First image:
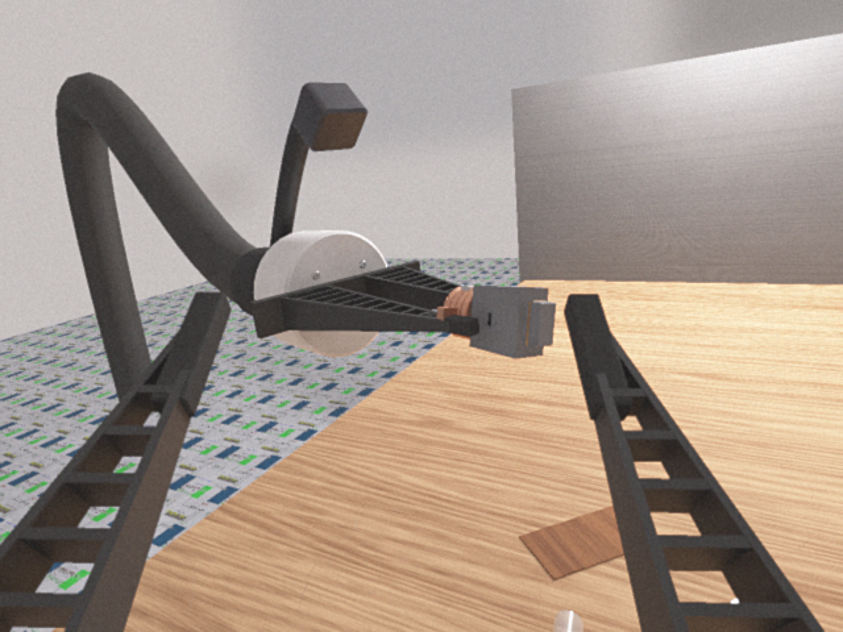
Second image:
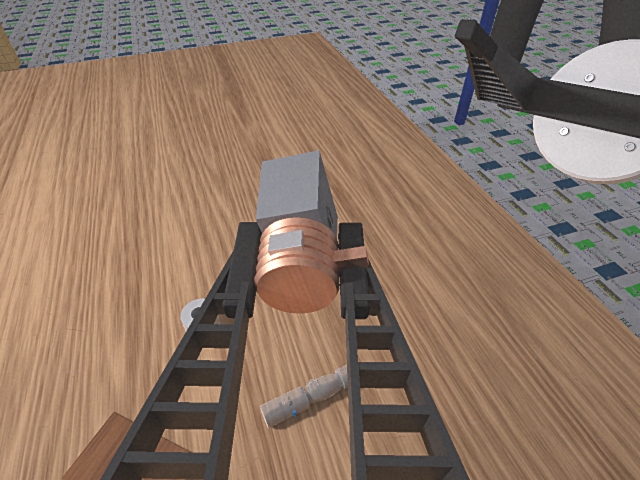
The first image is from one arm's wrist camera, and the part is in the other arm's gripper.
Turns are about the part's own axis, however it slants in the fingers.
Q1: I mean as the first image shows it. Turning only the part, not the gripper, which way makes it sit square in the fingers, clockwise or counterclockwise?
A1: Counterclockwise

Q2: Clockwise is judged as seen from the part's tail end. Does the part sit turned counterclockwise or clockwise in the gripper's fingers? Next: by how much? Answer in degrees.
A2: 13° counterclockwise

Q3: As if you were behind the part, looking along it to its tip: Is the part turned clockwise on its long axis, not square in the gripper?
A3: No
